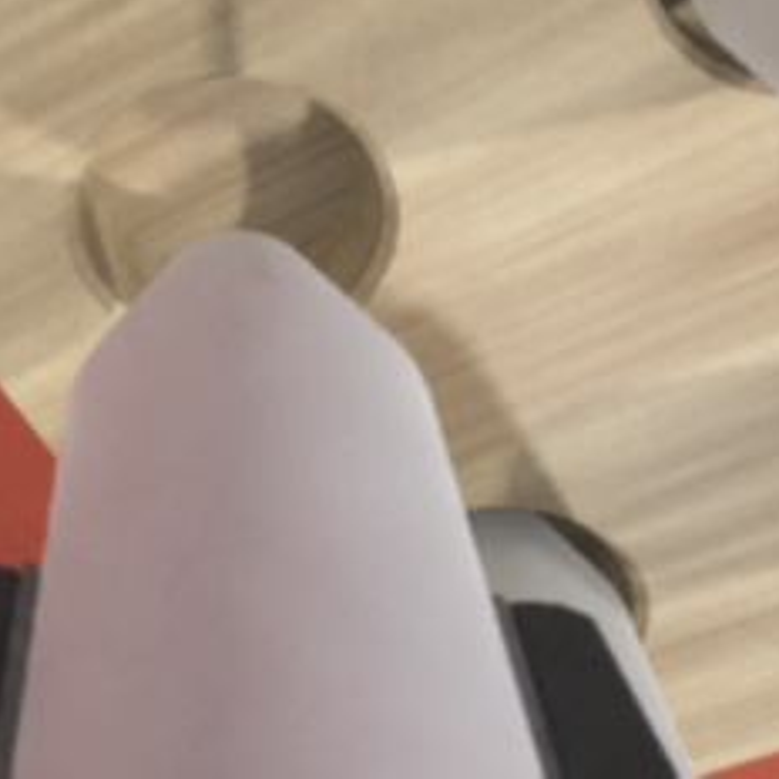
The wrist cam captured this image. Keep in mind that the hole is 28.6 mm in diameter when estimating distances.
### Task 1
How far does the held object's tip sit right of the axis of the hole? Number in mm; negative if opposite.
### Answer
0
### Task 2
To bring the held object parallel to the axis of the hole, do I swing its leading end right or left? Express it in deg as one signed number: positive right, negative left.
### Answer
-0.1
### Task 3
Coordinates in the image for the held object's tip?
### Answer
[238, 298]
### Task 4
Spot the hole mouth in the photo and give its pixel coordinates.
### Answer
[229, 223]
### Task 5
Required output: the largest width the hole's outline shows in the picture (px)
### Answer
311
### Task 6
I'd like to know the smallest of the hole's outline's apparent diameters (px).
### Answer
265
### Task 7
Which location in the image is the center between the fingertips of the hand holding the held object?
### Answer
[257, 609]
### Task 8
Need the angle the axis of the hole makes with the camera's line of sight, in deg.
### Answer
33.1
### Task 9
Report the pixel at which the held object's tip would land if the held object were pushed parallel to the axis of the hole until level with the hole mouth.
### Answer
[232, 218]
